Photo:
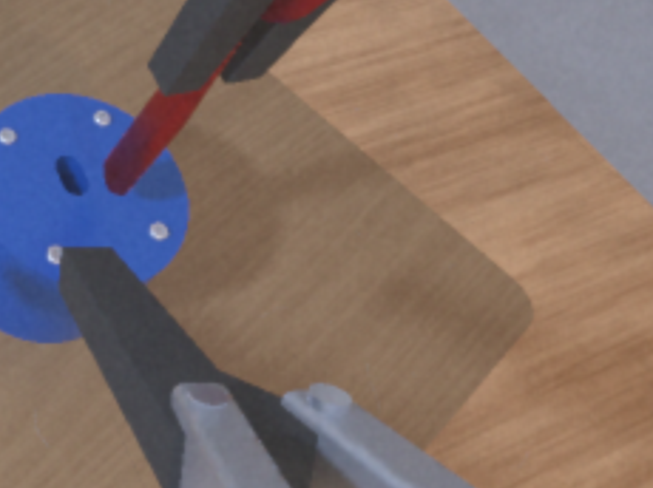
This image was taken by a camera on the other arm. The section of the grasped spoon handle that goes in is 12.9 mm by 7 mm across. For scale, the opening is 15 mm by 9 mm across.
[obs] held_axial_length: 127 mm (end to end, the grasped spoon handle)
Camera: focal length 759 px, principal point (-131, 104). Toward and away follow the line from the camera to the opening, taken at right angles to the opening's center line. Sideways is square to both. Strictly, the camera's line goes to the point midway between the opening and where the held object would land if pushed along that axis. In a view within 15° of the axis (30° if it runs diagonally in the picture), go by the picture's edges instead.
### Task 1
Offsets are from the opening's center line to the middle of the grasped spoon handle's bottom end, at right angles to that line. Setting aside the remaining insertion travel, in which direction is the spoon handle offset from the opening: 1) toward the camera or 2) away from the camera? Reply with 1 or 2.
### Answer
1

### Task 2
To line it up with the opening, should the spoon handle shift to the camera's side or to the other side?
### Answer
the other side

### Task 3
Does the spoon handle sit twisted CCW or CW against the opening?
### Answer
It sits twisted 11° CW.

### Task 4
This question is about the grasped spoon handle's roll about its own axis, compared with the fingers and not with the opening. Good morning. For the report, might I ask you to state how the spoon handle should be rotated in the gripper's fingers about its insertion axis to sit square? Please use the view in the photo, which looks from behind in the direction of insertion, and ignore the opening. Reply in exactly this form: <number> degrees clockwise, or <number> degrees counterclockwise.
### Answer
11 degrees counterclockwise

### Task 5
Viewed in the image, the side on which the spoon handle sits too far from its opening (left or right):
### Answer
Right
